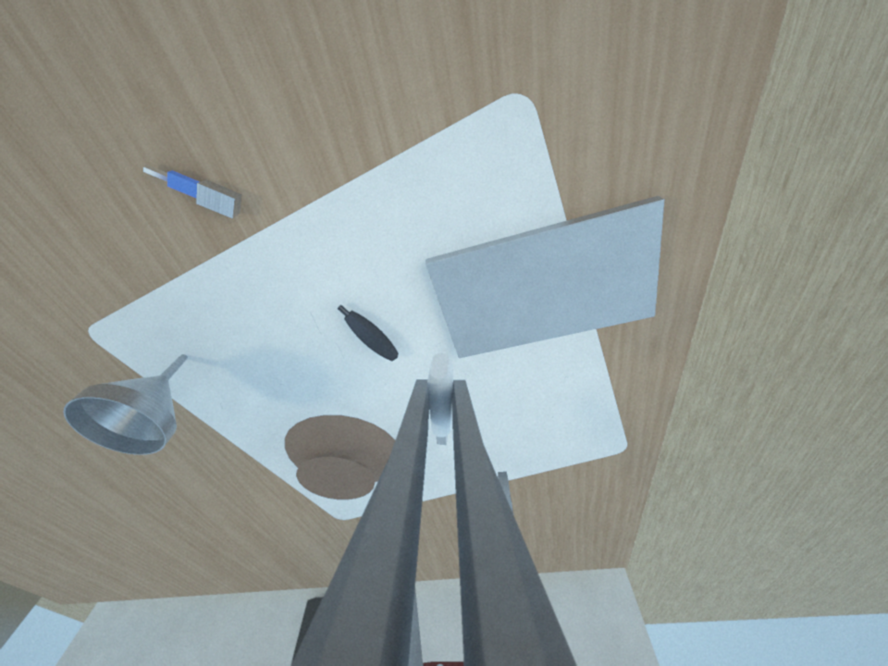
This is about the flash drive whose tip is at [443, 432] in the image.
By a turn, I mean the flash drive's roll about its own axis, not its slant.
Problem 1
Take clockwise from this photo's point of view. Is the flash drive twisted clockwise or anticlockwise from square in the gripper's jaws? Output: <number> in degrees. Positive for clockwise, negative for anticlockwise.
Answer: 6
